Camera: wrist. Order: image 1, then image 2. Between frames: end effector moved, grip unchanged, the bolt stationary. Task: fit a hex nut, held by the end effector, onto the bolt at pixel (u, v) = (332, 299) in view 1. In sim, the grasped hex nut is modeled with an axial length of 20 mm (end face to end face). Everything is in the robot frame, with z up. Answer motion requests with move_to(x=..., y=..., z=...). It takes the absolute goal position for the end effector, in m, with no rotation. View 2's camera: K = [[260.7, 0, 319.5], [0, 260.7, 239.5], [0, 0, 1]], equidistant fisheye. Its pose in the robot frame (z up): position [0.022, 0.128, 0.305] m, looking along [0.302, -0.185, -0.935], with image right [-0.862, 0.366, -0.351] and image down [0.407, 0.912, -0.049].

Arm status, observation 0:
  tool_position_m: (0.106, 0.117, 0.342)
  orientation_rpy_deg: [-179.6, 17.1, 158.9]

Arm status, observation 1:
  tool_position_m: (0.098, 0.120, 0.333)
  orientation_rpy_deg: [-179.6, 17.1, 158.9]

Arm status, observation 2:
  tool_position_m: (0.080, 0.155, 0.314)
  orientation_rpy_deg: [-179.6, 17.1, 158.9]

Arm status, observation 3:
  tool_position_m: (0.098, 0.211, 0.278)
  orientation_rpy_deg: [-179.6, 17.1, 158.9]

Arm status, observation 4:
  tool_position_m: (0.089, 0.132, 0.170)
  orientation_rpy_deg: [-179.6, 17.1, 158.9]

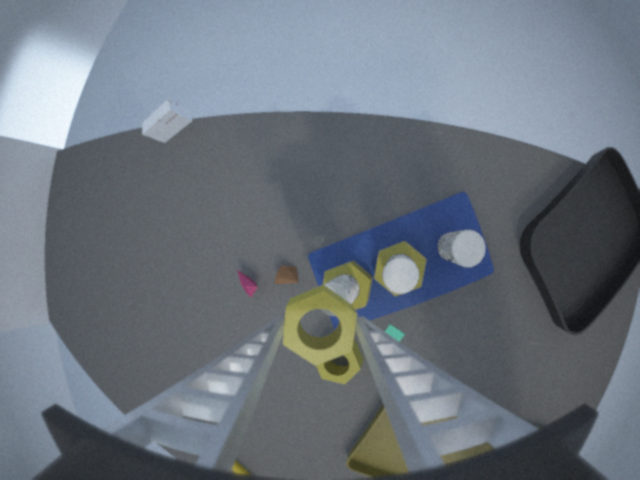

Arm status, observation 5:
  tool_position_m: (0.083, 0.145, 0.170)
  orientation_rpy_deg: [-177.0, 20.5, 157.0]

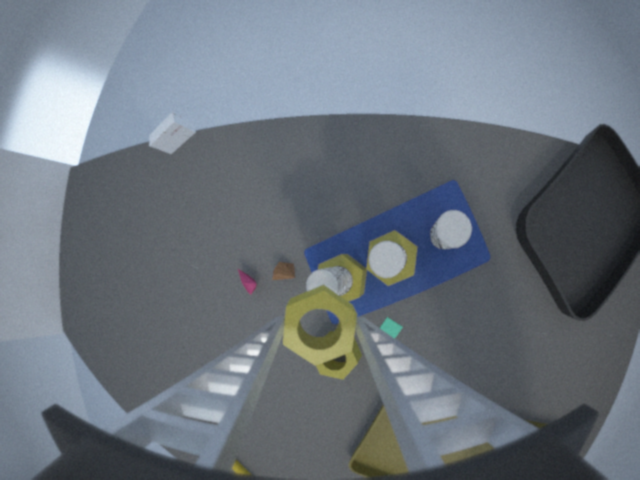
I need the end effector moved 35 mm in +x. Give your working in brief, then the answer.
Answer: Now at (0.083, 0.145, 0.170)
Move by (0.035, 0.000, 0.000)
x: 0.083 + 0.035 = 0.118
y: 0.145 + 0.000 = 0.145
z: 0.170 + 0.000 = 0.170
Final answer: move_to(x=0.118, y=0.145, z=0.170)

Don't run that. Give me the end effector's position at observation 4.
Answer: (0.089, 0.132, 0.170)
